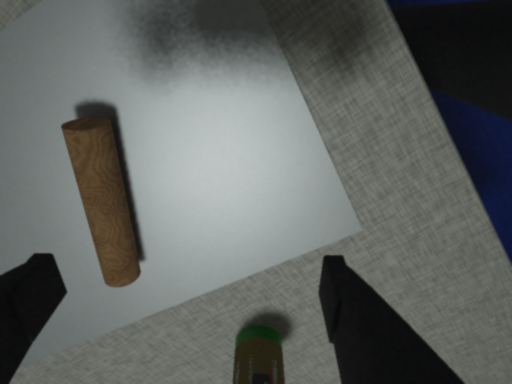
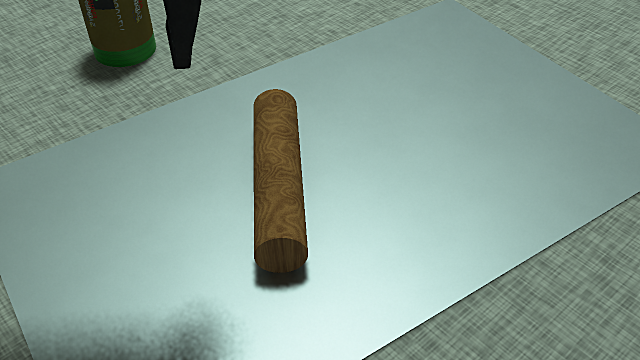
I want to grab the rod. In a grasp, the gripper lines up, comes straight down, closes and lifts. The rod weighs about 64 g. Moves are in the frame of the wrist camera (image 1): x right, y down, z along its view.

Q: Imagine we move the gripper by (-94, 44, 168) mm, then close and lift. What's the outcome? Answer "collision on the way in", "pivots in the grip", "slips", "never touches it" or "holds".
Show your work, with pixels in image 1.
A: Open fingertips: (70, 275) and (181, 275)
Their height above the table: 13 mm
Way in: clear.
The fingers overlap it by 19 mm from their tips.
Width at the pads: 30 mm
Once gripped, the pads press on it head-on.
Weight: about 64 g
Center of mass: (107, 209), 69 mm horizontally from the middle of where it's gripped
The pads can hold that.
Answer: holds
